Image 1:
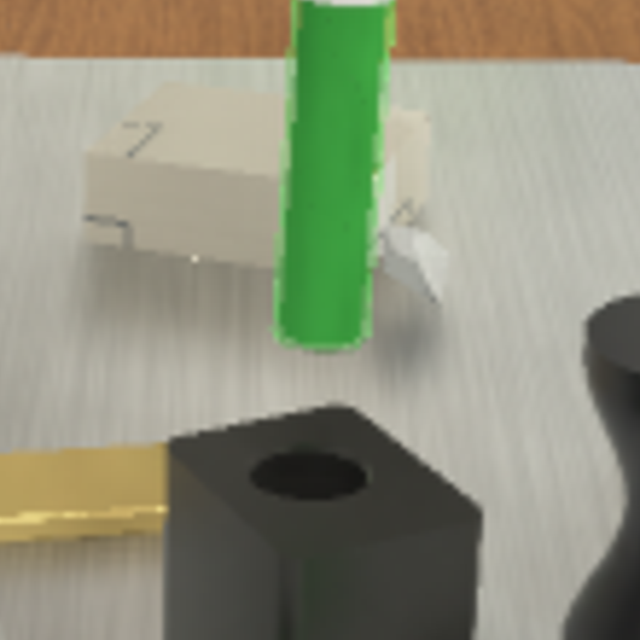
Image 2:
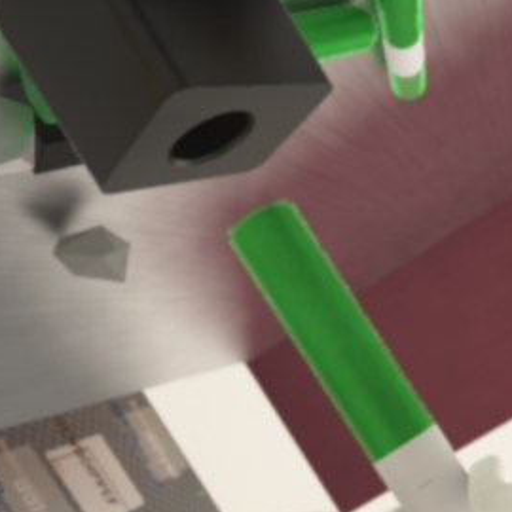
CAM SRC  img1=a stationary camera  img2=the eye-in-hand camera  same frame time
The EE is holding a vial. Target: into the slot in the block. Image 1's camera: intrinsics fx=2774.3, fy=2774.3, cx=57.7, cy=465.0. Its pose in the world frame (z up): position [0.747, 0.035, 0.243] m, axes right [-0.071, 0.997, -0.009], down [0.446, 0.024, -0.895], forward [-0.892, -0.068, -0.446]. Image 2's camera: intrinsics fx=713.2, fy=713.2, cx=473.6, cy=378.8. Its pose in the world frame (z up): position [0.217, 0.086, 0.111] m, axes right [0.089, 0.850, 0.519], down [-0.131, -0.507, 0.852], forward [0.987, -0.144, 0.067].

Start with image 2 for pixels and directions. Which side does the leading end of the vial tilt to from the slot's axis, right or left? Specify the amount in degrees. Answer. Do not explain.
Left, 1°
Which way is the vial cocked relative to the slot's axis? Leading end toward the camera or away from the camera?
Away
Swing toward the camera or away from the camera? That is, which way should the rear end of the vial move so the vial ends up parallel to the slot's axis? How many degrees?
Away, 3°
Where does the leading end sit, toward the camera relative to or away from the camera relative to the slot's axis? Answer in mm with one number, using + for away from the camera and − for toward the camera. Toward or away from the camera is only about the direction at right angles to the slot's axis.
-6
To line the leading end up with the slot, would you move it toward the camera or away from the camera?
Away
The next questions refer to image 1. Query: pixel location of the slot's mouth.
(308, 471)
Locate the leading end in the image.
(319, 338)
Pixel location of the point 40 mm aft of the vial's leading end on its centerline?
(337, 83)
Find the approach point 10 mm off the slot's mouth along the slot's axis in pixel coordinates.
(310, 412)
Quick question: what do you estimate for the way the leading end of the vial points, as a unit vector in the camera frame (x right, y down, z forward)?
[-0.03, 0.92, 0.40]
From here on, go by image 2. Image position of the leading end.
(258, 218)
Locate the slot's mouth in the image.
(212, 139)
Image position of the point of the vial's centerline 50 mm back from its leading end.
(394, 428)
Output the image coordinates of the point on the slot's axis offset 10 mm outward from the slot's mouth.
(239, 181)
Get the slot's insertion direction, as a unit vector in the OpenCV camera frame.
[-0.52, -0.85, -0.07]
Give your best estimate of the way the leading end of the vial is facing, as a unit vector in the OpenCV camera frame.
[-0.54, -0.84, -0.01]
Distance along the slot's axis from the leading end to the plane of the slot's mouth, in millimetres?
20 mm
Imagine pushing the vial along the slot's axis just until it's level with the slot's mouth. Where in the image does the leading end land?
(204, 131)
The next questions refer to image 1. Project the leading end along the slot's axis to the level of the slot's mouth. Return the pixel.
(315, 455)
